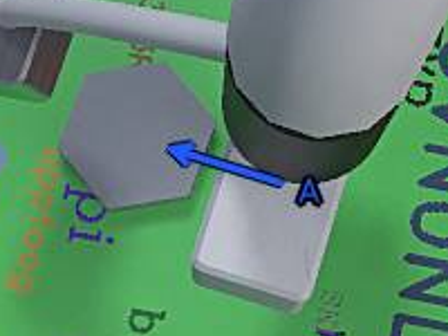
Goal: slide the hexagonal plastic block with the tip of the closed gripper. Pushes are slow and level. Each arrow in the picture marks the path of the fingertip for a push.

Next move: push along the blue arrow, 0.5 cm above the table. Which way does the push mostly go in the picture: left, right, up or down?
left

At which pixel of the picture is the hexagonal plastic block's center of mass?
(137, 136)

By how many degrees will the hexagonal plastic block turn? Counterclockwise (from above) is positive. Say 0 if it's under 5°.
0
